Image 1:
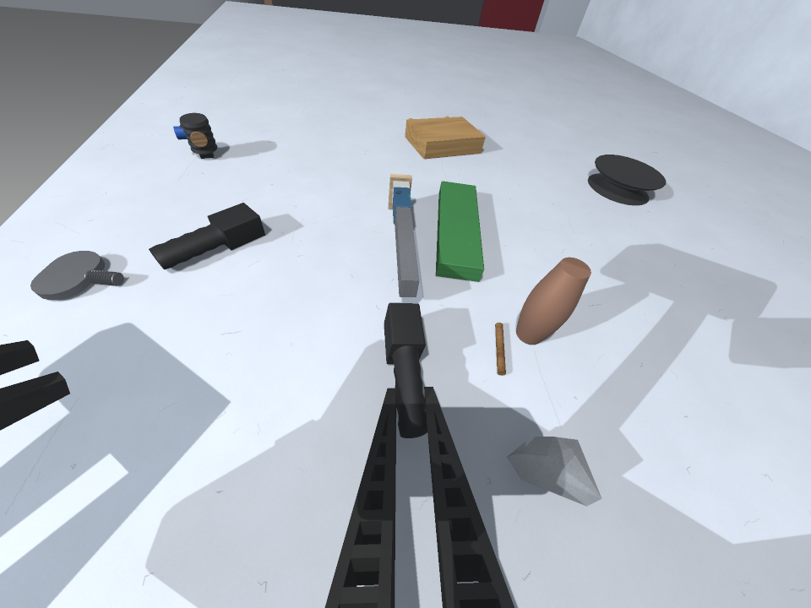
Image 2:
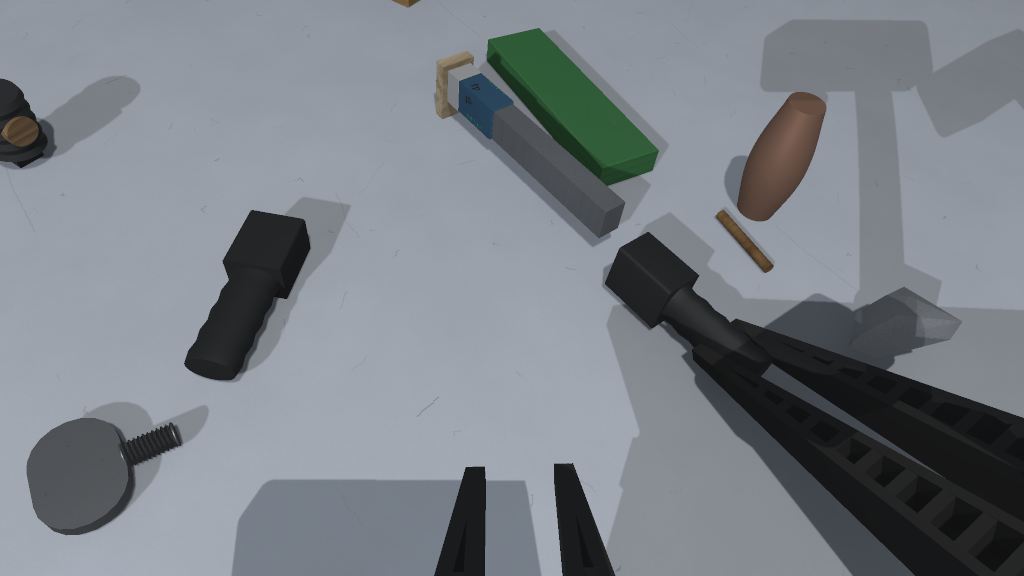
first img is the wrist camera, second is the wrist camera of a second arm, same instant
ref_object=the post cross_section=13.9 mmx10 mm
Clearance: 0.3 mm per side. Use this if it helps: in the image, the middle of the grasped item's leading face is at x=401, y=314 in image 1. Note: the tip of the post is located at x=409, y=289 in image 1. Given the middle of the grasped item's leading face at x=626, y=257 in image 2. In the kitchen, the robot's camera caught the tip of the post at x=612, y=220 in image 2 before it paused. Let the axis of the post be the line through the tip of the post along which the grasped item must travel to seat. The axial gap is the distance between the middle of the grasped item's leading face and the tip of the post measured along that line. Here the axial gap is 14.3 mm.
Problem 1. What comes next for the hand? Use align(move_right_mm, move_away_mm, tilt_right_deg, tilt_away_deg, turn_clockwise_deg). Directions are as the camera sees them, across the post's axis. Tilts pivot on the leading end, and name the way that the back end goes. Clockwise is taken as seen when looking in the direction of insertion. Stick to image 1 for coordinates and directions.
align(5.5, -3.8, -2, -2, -5)

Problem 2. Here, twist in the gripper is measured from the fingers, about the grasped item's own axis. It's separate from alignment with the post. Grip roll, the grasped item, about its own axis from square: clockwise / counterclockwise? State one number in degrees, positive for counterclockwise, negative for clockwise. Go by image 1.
-12
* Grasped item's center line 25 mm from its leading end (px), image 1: x=405, y=355
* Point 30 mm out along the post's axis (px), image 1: x=413, y=333
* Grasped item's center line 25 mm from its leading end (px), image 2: x=676, y=303
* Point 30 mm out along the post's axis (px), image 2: x=669, y=271
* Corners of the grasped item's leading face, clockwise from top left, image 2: x=619, y=247, x=649, y=230, x=632, y=267, x=603, y=284
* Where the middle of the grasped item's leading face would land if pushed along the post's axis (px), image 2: x=600, y=233
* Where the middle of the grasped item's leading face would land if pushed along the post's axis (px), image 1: x=399, y=294

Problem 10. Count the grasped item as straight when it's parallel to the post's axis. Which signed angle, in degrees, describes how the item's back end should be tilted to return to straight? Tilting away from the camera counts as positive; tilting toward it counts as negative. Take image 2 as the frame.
-3°

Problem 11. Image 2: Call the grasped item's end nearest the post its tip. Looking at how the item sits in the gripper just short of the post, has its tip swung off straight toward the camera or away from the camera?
Its tip has swung 3° toward the camera.
